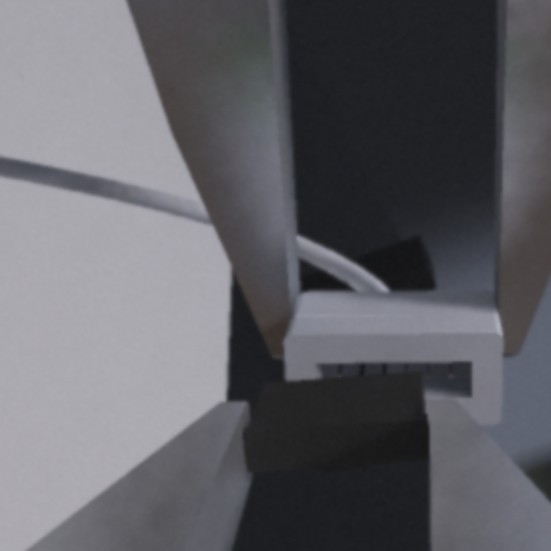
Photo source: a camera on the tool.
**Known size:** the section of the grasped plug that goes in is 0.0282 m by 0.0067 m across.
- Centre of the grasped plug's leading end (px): (345, 393)
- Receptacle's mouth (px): (394, 380)
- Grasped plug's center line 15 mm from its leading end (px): (339, 432)
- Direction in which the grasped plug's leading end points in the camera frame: [-0.03, -0.33, 0.94]
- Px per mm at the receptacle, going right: 5.4
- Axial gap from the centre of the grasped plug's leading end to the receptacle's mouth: 7.7 mm
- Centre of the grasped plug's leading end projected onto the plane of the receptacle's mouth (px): (348, 375)
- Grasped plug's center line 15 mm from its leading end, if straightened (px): (339, 432)
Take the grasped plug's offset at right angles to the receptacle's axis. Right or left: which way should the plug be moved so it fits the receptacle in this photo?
right
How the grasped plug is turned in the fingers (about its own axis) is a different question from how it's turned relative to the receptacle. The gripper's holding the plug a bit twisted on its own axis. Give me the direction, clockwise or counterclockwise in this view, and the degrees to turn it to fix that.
Clockwise, 4°
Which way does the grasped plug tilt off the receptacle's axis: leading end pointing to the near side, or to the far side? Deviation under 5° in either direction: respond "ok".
ok
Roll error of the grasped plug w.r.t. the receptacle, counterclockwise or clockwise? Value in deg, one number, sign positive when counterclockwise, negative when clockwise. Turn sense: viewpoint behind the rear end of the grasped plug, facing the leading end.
4
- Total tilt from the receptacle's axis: 0°
